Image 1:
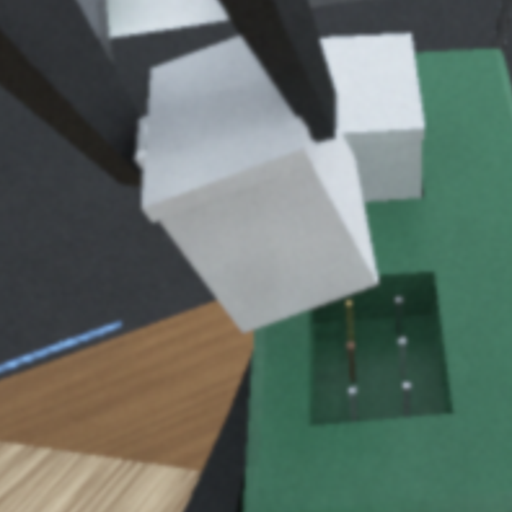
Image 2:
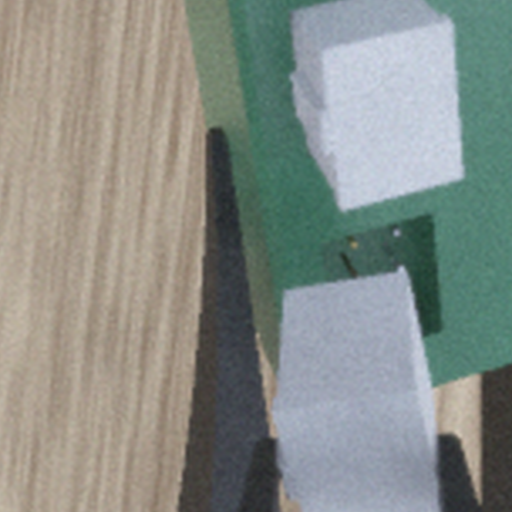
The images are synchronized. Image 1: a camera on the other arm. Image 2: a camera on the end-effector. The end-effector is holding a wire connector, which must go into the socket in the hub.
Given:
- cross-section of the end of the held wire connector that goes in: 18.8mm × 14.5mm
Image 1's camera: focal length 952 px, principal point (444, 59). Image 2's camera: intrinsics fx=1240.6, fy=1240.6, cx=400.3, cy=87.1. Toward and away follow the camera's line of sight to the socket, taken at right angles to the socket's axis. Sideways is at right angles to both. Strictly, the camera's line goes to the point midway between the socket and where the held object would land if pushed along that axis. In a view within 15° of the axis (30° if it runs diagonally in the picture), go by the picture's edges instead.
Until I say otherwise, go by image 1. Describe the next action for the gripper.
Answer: Tilt the wire connector's rear end 17.8° to the right, pivoting on its leading end. Twist it 5.2° clockwise, as seen from its rear end. Move the wire connector 7 mm to the right and 4 mm toward the viewer. Then guide it straight in.
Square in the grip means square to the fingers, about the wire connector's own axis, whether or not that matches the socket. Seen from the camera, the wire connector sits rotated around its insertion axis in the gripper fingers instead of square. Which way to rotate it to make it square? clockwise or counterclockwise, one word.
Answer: clockwise
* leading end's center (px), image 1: (303, 241)
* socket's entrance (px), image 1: (376, 342)
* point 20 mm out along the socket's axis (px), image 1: (372, 220)
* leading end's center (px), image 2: (360, 340)
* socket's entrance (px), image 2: (384, 289)
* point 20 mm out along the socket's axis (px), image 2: (439, 381)
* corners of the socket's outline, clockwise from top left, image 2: (320, 243), (432, 212), (443, 331), (337, 363)
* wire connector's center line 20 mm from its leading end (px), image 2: (362, 464)
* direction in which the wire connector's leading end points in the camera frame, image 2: [-0.04, -0.48, 0.88]
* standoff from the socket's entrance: 13 mm
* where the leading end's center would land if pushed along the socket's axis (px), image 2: (328, 280)
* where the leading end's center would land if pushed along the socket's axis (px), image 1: (311, 319)
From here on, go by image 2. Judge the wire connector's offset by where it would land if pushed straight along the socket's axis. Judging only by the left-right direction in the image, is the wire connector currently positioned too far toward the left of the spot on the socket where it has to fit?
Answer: Yes
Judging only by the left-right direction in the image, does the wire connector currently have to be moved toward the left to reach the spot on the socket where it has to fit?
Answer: No
